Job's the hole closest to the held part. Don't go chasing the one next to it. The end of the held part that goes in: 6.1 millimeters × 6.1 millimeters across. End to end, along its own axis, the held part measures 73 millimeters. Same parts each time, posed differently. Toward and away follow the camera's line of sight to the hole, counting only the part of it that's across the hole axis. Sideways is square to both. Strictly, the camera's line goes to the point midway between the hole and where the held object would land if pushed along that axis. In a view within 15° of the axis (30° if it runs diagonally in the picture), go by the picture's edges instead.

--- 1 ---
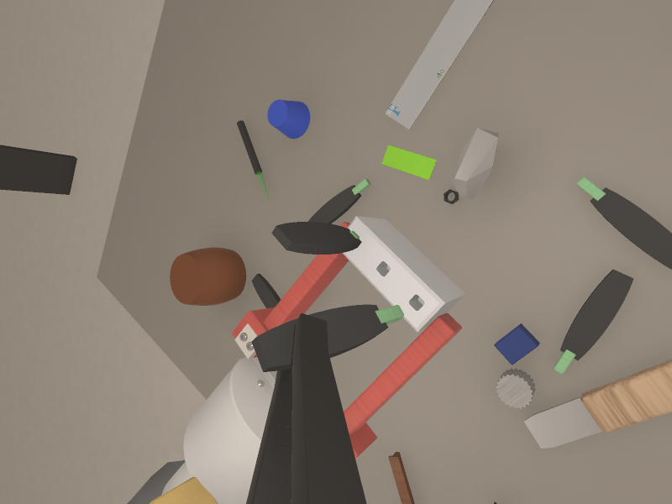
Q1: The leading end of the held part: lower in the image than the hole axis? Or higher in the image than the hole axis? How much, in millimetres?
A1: 1.3 mm lower
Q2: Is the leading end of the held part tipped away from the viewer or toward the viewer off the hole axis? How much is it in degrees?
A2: 15 deg toward
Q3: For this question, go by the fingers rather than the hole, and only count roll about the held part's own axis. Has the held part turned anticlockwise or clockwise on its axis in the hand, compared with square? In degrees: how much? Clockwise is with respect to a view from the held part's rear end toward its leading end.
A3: 13 deg clockwise
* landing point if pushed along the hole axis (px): (414, 306)

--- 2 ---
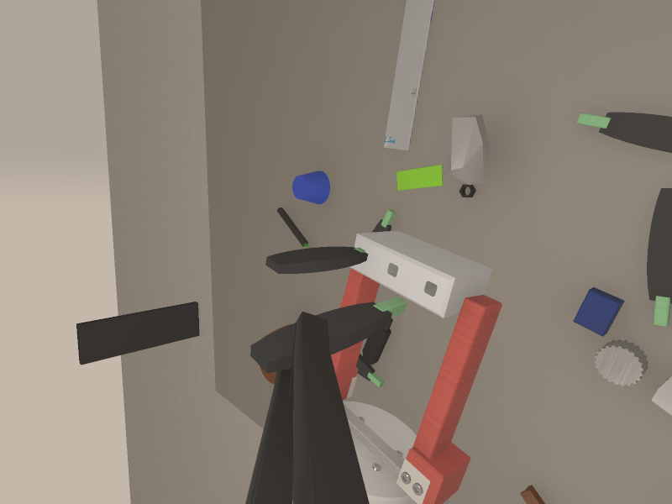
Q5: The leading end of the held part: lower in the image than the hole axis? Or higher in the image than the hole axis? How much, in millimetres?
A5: 3.4 mm lower
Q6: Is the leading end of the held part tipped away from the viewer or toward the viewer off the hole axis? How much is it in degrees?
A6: 4 deg toward
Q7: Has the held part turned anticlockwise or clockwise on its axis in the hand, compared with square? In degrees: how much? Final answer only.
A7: 24 deg anticlockwise
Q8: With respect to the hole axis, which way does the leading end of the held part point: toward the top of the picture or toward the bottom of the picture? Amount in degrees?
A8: 4 deg up
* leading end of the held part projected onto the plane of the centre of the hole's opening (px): (429, 296)

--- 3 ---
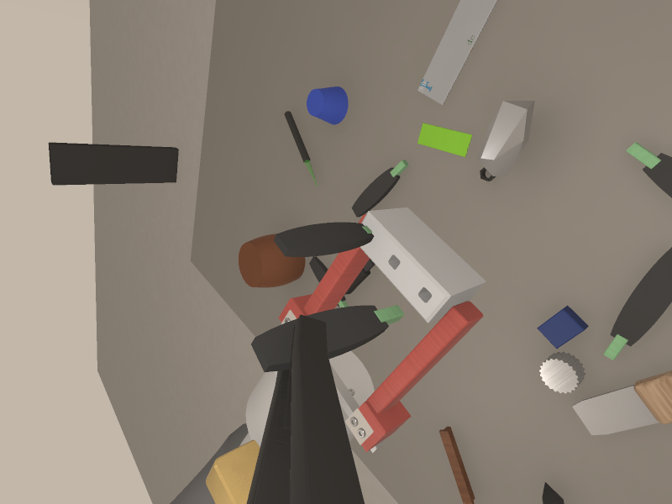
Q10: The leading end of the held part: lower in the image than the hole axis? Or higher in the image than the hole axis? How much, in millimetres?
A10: 3.3 mm lower
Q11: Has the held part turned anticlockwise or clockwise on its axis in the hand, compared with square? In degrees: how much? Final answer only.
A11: 4 deg clockwise
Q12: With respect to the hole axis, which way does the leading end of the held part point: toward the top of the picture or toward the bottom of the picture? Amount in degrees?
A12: 3 deg down
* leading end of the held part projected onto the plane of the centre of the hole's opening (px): (430, 300)

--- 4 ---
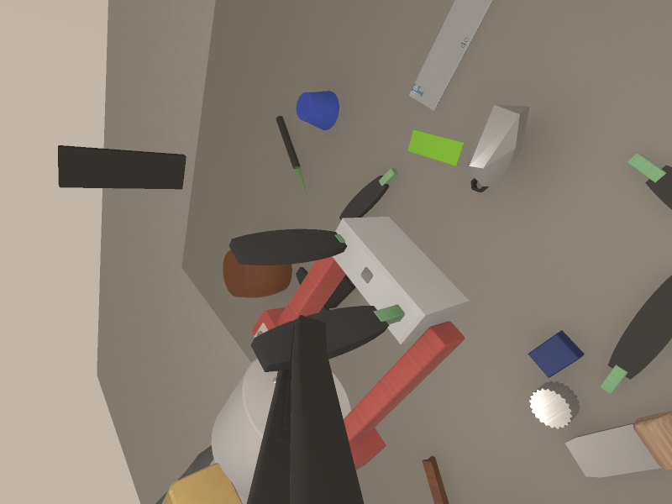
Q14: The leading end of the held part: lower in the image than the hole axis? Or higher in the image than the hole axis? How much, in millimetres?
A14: 0.0 mm
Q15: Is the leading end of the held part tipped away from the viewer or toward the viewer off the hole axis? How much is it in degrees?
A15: 0 deg
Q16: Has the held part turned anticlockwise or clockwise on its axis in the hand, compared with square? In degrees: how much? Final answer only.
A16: 0 deg
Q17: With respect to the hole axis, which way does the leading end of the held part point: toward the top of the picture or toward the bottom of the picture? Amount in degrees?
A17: 0 deg
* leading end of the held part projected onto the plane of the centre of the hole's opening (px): (397, 313)

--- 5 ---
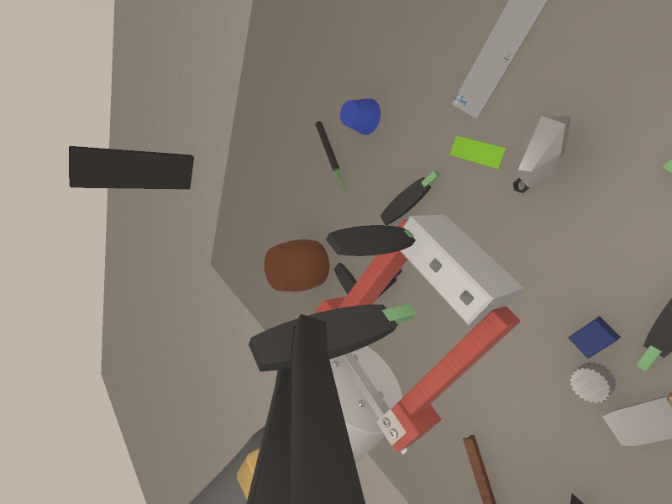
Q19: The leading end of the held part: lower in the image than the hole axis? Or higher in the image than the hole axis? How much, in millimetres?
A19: 1.7 mm higher
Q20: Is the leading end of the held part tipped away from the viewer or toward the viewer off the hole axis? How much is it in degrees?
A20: 8 deg toward
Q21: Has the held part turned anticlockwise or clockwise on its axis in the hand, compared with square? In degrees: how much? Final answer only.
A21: 0 deg
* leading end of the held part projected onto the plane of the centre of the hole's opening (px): (467, 294)

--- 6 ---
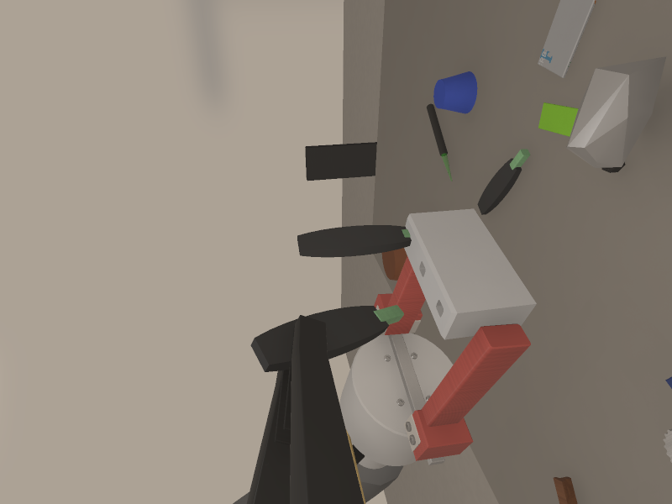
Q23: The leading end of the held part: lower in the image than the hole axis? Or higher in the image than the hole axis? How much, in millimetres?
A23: 0.1 mm higher
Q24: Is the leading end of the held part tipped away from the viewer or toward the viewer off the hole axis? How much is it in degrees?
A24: 33 deg away
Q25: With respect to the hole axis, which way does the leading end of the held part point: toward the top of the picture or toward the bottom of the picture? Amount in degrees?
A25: 6 deg up
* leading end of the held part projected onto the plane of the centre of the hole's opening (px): (439, 308)

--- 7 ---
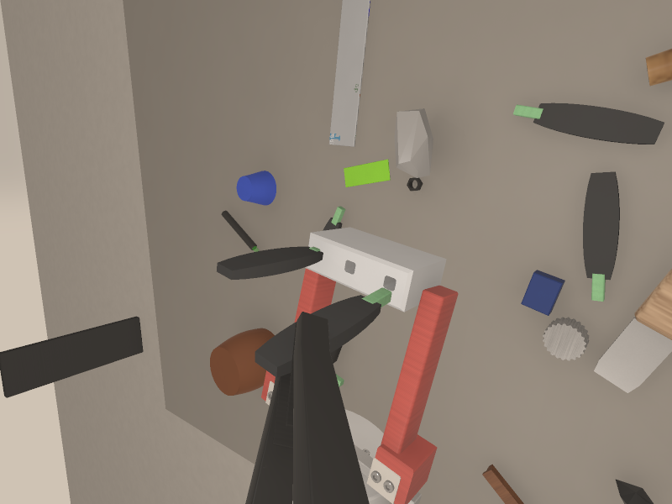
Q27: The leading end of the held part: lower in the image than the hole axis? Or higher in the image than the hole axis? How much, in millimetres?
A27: 4.4 mm lower
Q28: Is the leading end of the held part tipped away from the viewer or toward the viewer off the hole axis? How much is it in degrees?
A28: 4 deg toward
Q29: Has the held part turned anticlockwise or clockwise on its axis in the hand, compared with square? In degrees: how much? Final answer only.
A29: 24 deg anticlockwise
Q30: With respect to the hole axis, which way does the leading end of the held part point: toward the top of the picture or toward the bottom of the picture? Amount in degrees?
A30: 5 deg up
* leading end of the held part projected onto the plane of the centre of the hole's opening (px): (393, 291)

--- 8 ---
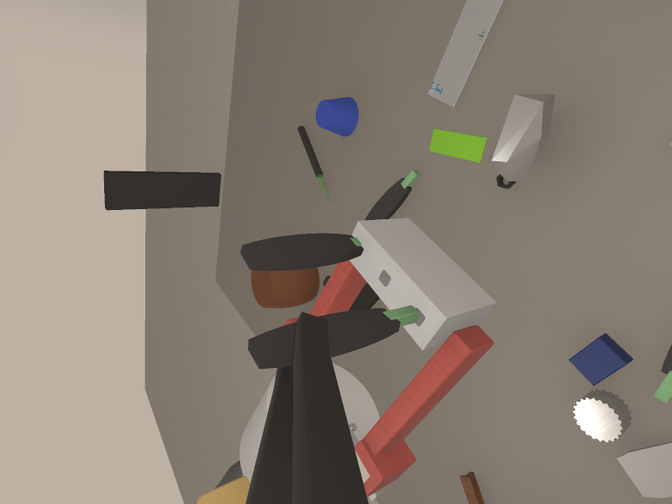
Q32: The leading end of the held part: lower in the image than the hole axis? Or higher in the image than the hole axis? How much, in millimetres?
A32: 1.8 mm higher
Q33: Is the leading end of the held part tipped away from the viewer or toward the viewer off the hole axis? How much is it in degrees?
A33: 6 deg toward
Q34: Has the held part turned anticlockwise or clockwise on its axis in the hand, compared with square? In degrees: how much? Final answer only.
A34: 19 deg anticlockwise
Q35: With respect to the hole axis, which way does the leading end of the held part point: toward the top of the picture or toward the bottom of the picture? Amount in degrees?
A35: 1 deg down
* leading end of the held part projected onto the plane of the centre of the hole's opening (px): (414, 313)
